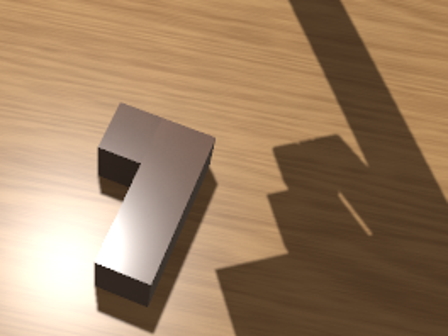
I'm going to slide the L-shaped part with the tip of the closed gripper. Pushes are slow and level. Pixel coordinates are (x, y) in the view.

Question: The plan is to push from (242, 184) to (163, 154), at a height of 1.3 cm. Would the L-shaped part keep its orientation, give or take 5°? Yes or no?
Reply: No
